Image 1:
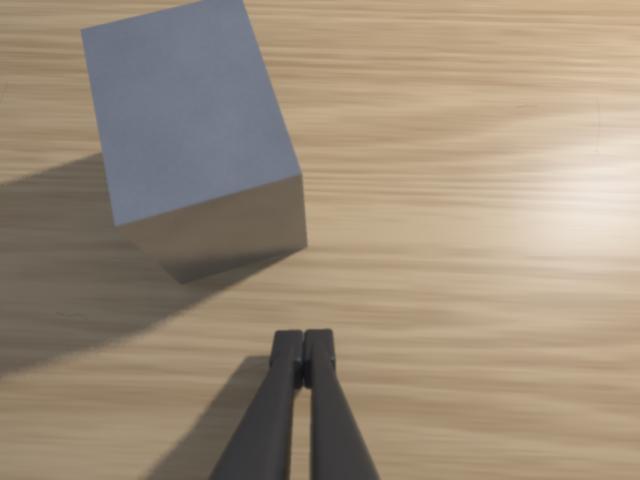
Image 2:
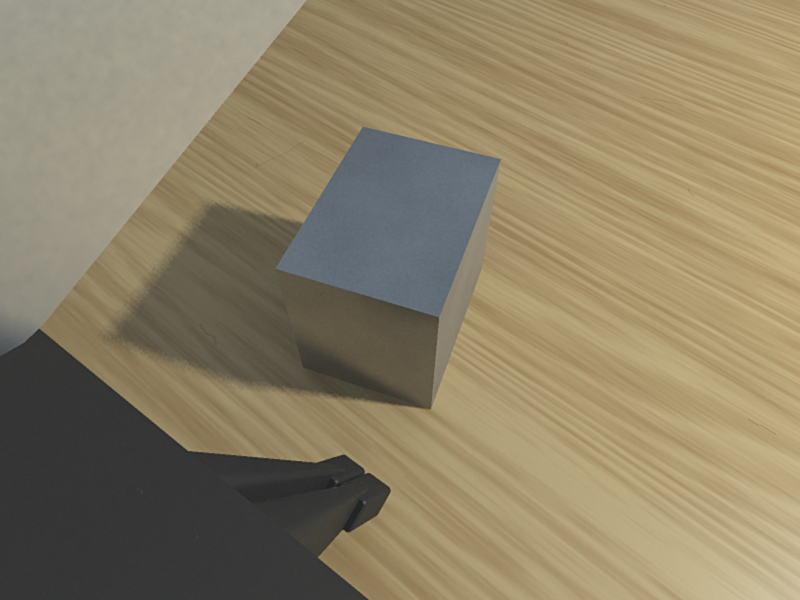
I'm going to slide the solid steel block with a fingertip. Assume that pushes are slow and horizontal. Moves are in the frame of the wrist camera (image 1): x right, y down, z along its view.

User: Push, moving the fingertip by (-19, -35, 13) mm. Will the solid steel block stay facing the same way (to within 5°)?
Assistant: Yes

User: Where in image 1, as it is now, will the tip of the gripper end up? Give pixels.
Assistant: (247, 230)

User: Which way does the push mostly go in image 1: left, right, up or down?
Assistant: up

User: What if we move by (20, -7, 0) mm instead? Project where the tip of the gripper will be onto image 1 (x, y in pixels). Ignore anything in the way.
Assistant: (370, 319)

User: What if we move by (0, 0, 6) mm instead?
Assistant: (304, 338)
